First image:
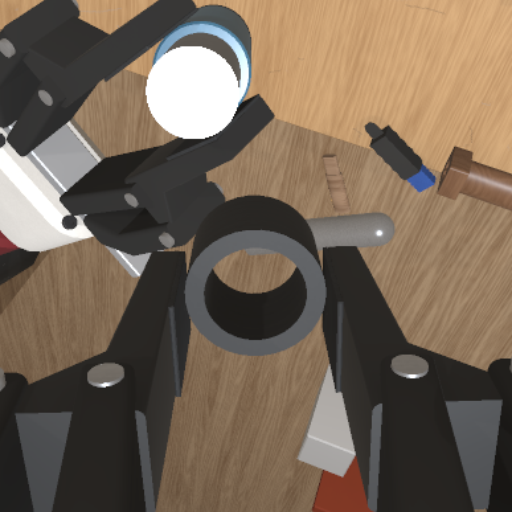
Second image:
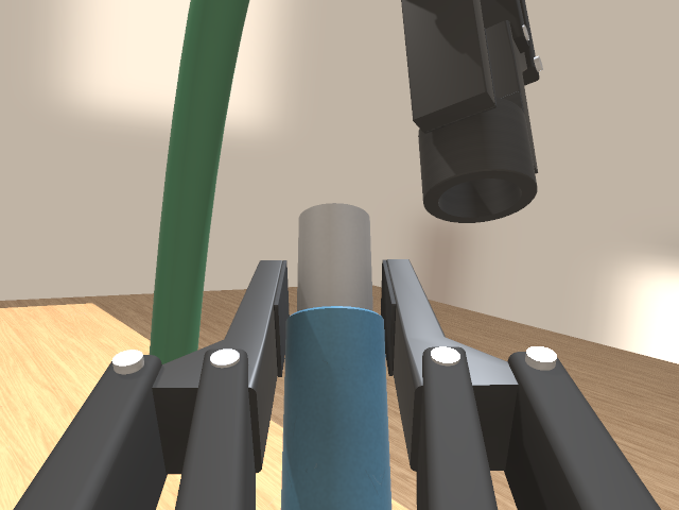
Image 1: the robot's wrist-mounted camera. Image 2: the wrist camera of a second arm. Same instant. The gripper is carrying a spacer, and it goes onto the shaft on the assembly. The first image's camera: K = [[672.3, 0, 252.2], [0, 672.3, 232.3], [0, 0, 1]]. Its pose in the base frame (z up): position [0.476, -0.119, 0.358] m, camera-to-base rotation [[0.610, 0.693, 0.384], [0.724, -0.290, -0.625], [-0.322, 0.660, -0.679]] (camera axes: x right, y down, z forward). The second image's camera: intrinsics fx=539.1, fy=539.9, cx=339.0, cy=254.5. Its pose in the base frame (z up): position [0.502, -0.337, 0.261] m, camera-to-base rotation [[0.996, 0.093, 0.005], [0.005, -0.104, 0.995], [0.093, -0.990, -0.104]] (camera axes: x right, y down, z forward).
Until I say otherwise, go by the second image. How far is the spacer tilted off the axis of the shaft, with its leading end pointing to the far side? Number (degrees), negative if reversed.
0
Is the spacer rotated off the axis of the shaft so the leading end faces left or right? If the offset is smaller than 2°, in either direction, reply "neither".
neither
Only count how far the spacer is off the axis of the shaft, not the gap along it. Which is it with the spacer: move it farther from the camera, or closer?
Move it farther from the camera, 4.9 mm.
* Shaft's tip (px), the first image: (192, 93)
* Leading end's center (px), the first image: (254, 253)
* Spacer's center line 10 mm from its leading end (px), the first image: (254, 273)
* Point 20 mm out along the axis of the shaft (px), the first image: (183, 115)
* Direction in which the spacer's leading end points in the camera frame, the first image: [-0.01, -0.37, 0.93]
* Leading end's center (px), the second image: (479, 199)
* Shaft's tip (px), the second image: (334, 219)
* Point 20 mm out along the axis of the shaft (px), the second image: (333, 152)
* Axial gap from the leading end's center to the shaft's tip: 0.2 mm
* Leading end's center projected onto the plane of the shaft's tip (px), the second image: (479, 200)
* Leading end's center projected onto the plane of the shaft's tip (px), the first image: (254, 252)
